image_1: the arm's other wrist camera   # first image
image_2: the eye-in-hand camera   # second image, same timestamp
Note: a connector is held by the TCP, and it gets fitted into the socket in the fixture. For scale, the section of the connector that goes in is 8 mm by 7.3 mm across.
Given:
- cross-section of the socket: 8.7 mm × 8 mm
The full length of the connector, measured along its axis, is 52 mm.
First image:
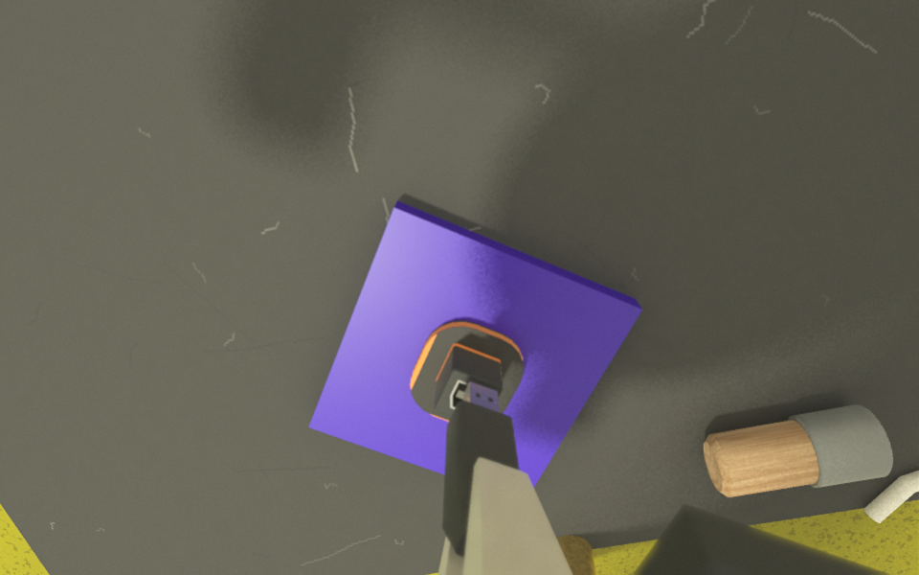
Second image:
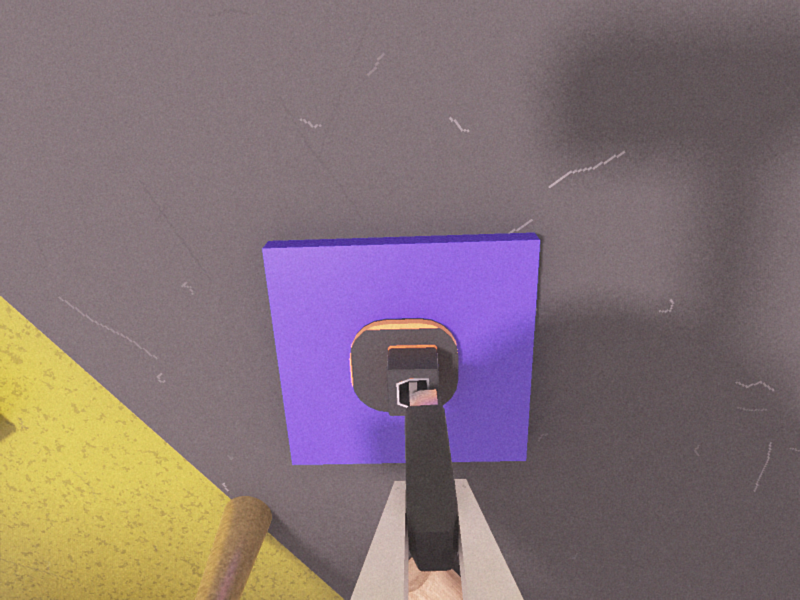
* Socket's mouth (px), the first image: [468, 399]
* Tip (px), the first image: [478, 396]
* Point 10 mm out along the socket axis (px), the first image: [468, 421]
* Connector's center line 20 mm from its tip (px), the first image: [480, 442]
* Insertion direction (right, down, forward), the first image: [0.02, -0.40, 0.92]
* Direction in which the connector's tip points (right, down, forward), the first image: [0.01, -0.38, 0.93]
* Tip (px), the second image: [423, 402]
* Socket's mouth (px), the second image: [413, 393]
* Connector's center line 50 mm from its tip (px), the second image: [434, 544]
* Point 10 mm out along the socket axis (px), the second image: [413, 414]
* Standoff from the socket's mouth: 1.6 mm
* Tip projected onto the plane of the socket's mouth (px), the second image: [423, 399]
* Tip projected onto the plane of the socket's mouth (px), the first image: [478, 393]
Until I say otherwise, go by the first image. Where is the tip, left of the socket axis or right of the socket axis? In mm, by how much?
Right, 2.8 mm
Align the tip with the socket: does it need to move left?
Yes
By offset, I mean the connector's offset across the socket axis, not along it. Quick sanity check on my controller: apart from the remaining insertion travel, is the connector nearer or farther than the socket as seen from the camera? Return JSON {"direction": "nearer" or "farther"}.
{"direction": "nearer"}
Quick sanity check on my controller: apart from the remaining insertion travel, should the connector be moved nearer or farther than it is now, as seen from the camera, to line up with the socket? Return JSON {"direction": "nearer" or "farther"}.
{"direction": "farther"}
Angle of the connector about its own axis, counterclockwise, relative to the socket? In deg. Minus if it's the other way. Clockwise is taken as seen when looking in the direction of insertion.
+1
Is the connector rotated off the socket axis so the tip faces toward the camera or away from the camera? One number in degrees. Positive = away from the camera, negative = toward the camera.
+1
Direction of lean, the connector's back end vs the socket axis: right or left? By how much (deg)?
Right, 1 degree
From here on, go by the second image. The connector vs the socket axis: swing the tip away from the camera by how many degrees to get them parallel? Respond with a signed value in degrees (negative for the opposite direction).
0
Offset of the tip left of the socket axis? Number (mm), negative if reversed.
-2.7
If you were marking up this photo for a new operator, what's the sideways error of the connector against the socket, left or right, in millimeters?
Right, 2.7 mm
